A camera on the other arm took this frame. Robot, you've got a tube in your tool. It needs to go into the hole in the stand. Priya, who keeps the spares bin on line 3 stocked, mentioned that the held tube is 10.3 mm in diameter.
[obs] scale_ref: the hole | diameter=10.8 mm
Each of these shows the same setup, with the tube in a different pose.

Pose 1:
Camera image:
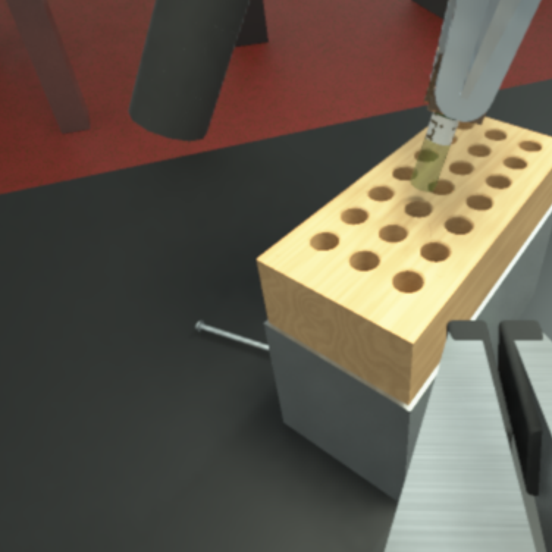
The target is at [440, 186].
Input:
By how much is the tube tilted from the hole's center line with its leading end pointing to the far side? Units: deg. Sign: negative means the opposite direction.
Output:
-15
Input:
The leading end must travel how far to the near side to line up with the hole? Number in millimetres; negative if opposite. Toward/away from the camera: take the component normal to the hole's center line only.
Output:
-9
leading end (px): [421, 186]
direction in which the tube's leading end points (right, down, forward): [-0.29, 0.87, 0.41]

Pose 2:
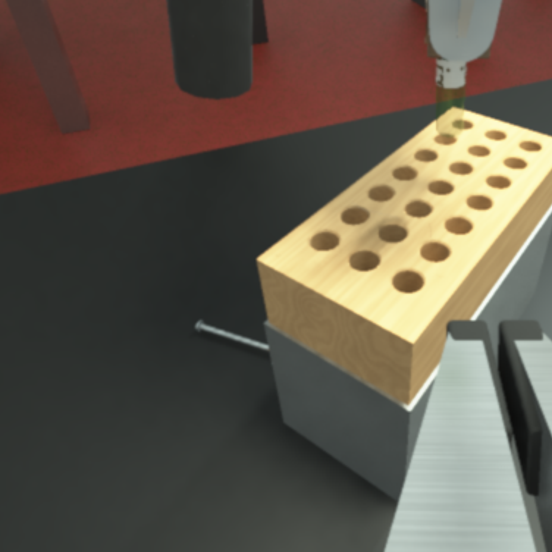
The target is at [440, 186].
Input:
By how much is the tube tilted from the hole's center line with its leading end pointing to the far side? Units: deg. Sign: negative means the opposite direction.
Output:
1
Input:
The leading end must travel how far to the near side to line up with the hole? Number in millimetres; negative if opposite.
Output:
-1
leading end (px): [449, 130]
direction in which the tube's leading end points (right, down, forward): [0.03, 0.78, 0.63]

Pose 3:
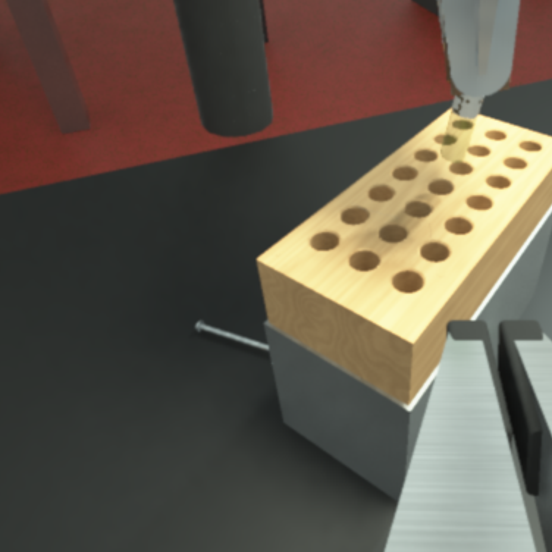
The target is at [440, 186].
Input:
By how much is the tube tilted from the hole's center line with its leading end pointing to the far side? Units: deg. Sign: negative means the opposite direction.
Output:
-2
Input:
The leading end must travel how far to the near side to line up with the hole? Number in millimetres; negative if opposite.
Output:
3
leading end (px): [452, 156]
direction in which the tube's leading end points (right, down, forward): [-0.18, 0.78, 0.60]
